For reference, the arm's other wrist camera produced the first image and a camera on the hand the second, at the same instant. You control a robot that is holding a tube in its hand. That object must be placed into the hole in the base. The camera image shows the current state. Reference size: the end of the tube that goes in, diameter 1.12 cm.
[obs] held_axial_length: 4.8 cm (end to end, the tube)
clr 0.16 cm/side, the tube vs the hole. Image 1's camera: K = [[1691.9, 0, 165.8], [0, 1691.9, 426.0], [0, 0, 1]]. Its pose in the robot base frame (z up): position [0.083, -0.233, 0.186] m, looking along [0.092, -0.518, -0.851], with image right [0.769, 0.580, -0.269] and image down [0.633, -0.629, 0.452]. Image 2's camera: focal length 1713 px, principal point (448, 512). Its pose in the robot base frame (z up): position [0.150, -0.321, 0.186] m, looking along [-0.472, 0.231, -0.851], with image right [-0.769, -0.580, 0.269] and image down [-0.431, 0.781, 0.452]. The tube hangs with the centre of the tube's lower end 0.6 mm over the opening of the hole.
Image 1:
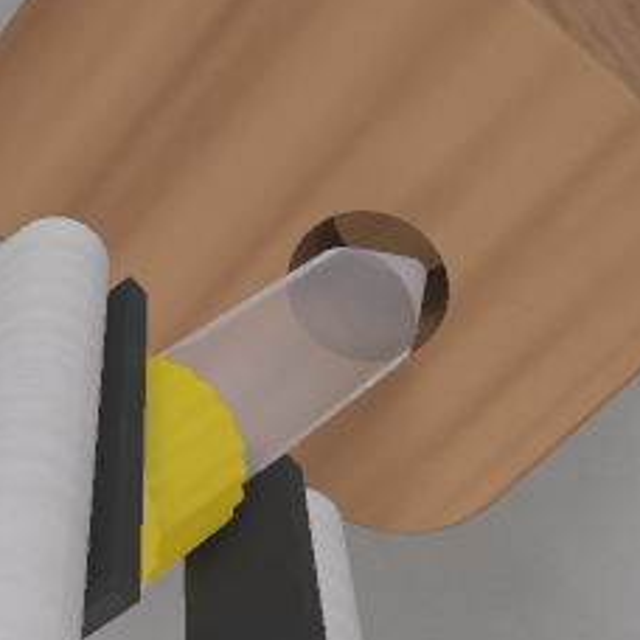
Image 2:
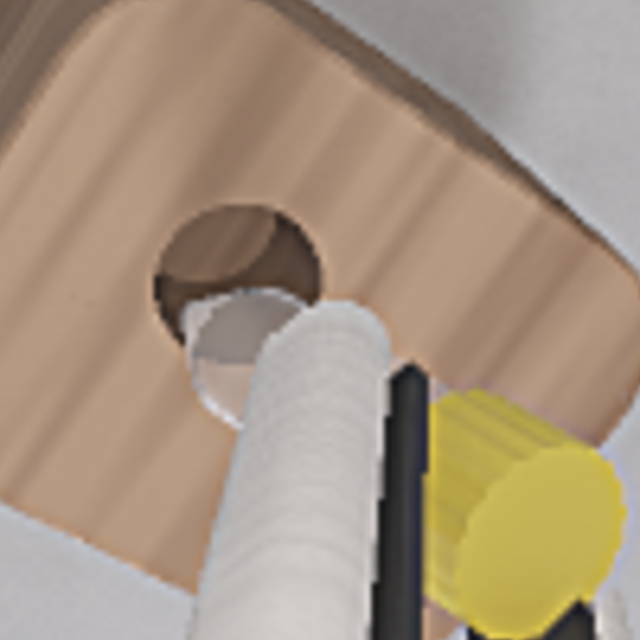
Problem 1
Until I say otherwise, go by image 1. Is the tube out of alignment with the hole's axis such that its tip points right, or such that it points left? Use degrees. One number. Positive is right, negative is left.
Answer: 18
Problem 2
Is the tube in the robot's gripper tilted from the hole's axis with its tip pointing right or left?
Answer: right
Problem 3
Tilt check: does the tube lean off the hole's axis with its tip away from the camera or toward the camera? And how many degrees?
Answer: toward, 6°
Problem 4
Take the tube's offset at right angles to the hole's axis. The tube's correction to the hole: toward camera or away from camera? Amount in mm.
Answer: Away from camera, 3.2 mm.
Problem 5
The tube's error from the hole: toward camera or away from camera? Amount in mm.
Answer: Toward camera, 3.2 mm.
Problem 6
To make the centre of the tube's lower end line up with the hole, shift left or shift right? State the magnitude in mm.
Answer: left, 3.1 mm
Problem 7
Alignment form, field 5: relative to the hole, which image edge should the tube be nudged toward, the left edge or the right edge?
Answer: Left edge
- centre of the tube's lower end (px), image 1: (411, 273)
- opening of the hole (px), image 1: (366, 288)
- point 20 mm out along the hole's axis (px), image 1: (323, 386)
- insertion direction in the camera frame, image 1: [0.27, -0.45, 0.85]
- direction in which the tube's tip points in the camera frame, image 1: [0.57, -0.39, 0.73]
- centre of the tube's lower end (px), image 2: (196, 316)
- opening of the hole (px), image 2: (239, 286)
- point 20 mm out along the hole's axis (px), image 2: (284, 376)
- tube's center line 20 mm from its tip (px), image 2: (317, 396)
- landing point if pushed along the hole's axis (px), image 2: (195, 314)
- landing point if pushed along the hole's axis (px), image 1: (412, 270)
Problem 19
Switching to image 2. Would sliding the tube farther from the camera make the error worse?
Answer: Yes
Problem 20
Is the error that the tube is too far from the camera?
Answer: Yes
